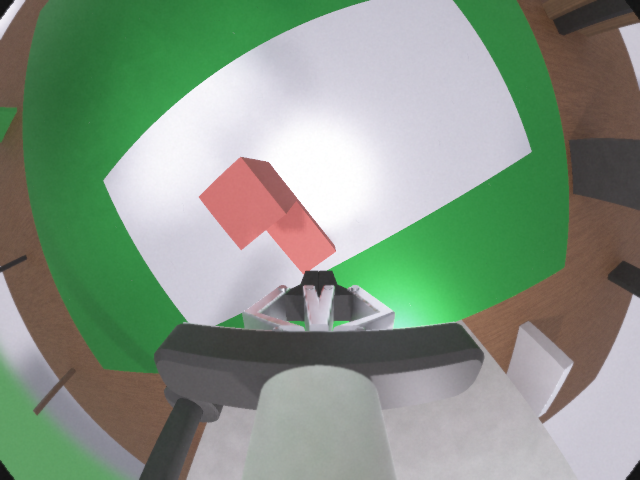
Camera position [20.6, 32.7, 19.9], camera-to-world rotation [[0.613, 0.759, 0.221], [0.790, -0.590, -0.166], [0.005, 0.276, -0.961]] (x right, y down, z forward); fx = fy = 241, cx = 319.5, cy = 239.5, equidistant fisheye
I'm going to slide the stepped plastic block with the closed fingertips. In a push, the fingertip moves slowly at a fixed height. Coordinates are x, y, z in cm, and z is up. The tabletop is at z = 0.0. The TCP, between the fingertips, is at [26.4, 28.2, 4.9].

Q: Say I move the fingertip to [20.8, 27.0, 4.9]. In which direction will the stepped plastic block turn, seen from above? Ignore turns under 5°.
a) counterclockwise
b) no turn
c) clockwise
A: c

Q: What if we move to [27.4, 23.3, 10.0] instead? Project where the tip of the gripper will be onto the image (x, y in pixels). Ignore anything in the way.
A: [262, 373]

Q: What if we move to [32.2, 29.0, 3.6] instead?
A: [368, 319]
